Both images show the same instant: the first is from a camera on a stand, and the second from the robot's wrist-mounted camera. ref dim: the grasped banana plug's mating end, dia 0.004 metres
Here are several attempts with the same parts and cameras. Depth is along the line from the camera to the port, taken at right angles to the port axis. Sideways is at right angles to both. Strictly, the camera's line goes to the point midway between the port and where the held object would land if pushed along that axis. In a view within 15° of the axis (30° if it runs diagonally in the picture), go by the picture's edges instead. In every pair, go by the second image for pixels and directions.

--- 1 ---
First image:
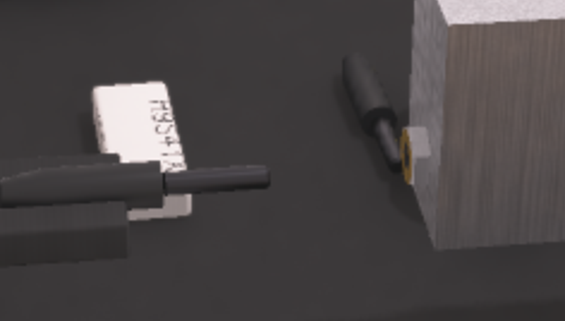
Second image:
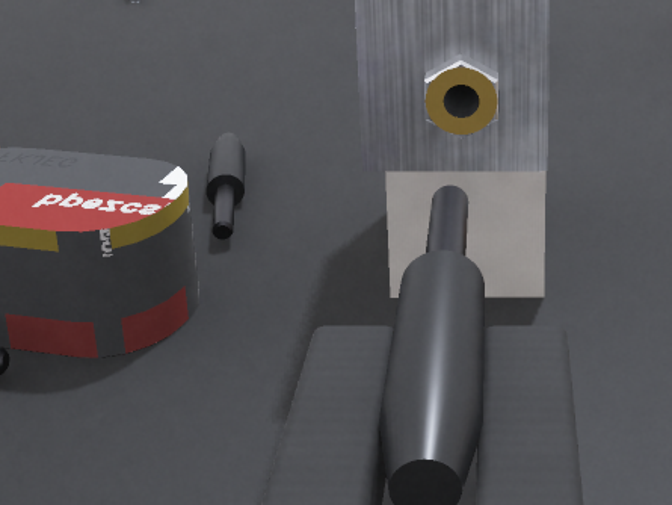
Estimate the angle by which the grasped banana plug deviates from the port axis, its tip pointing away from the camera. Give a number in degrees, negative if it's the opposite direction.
0

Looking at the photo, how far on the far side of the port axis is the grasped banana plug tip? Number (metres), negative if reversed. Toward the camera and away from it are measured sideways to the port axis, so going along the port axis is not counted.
+0.0025

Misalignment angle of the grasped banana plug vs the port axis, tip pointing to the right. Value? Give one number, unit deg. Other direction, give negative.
0

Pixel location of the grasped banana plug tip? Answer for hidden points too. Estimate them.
(450, 199)

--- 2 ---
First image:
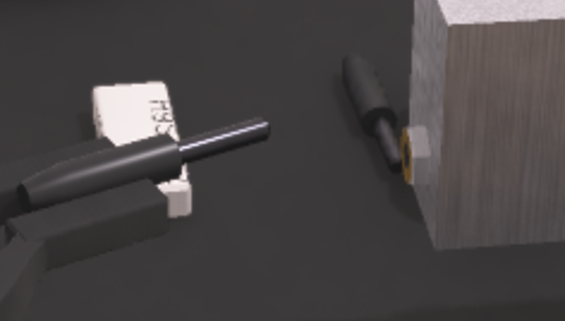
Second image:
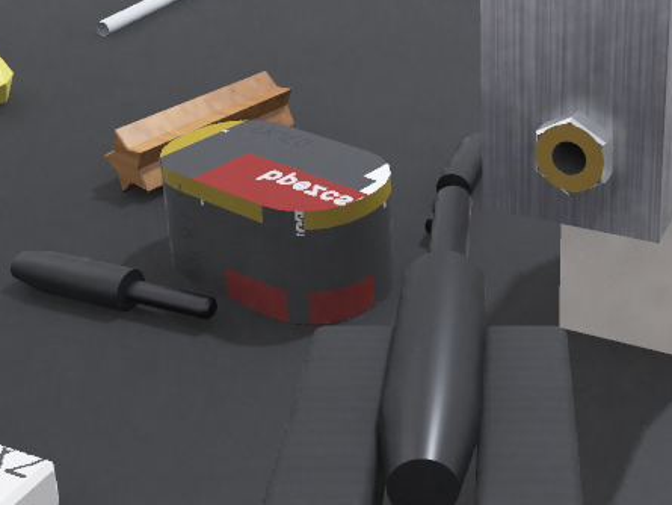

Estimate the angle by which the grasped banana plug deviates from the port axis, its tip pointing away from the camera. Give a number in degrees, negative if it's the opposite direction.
+15

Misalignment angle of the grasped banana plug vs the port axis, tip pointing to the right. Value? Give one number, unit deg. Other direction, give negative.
-18

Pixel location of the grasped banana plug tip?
(453, 199)

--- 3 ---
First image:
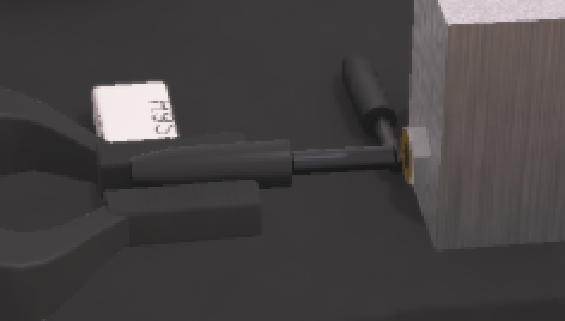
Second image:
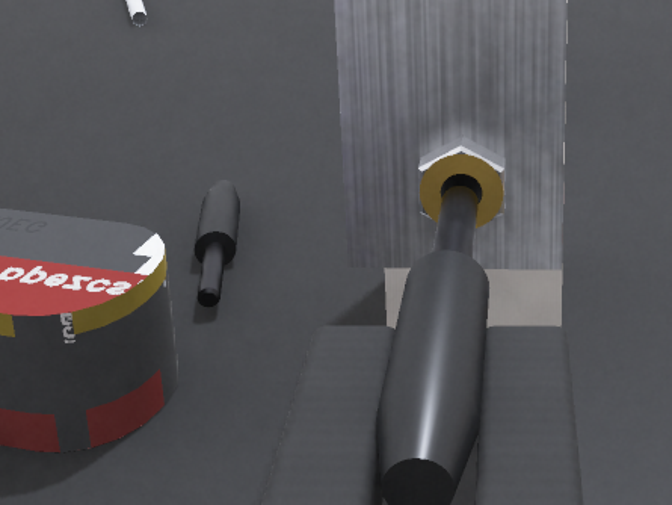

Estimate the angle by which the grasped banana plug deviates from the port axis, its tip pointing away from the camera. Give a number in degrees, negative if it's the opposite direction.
0

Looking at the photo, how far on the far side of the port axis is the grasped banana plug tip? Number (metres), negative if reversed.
0.0000

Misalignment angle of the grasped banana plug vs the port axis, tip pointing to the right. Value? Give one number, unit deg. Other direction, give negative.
0

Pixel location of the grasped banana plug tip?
(460, 200)

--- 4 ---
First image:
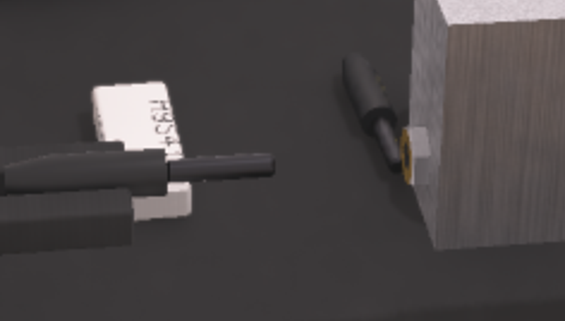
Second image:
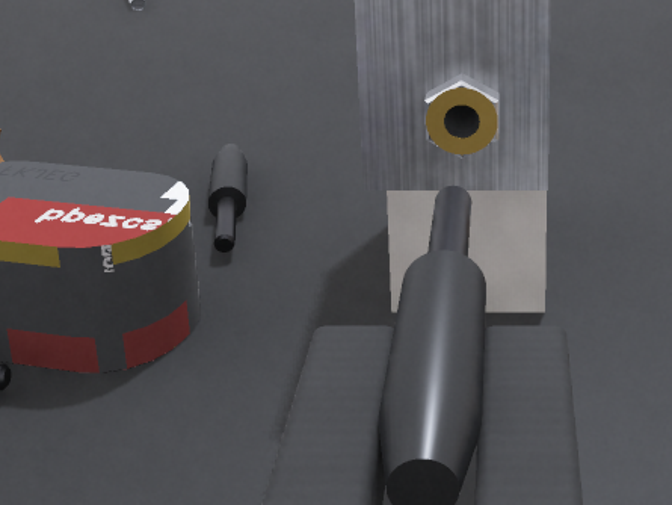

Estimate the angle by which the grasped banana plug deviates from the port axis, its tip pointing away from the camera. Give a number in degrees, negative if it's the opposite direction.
0

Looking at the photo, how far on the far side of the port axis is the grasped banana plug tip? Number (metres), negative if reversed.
0.0000

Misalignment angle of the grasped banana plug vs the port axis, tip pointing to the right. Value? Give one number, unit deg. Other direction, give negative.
0

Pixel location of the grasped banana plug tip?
(453, 199)

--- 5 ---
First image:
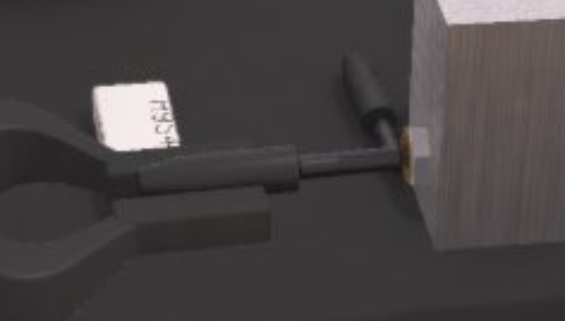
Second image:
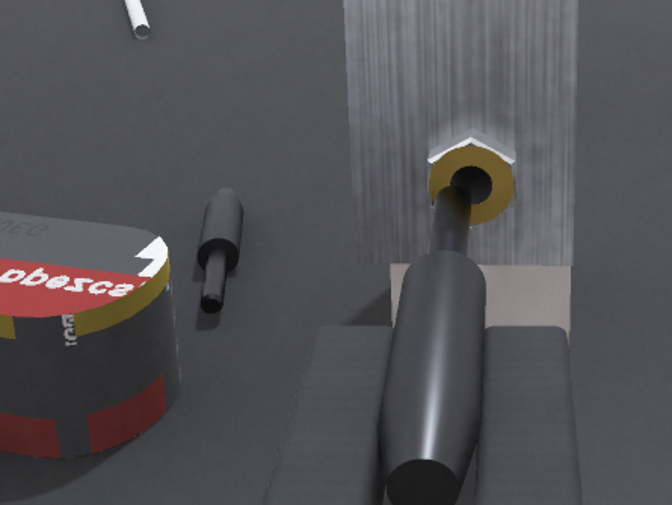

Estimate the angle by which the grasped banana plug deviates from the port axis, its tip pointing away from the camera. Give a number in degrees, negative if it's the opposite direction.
-1

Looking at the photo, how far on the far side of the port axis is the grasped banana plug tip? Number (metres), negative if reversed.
+0.0018

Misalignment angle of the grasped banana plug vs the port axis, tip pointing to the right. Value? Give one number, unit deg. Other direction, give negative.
-2

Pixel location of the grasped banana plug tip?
(453, 199)

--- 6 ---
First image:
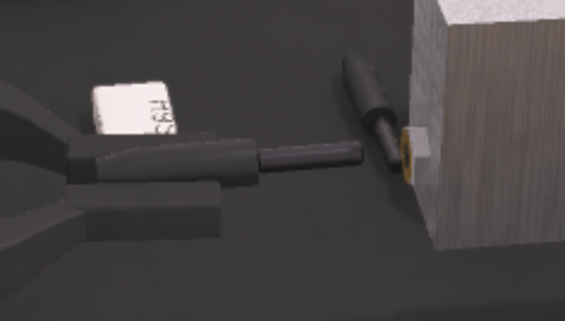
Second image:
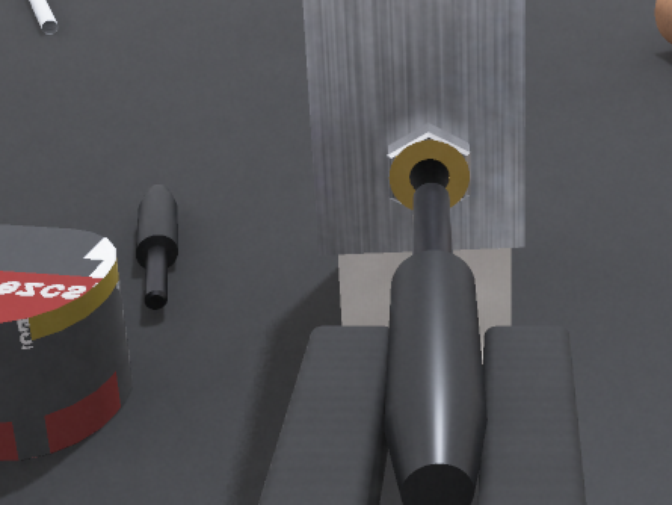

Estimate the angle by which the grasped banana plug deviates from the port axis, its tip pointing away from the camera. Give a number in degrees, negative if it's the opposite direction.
-1

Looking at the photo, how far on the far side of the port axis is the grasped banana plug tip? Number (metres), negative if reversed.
-0.0012

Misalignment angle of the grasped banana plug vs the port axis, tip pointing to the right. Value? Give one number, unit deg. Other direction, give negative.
0

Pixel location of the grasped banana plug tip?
(431, 196)
